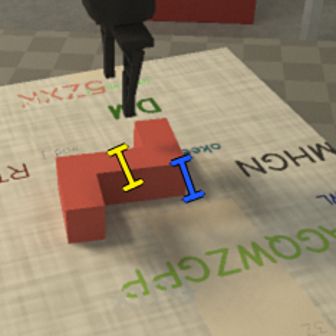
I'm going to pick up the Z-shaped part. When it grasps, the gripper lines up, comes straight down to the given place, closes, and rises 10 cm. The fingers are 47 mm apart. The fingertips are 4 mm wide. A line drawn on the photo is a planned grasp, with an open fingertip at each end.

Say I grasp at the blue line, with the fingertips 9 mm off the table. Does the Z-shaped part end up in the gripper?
No.
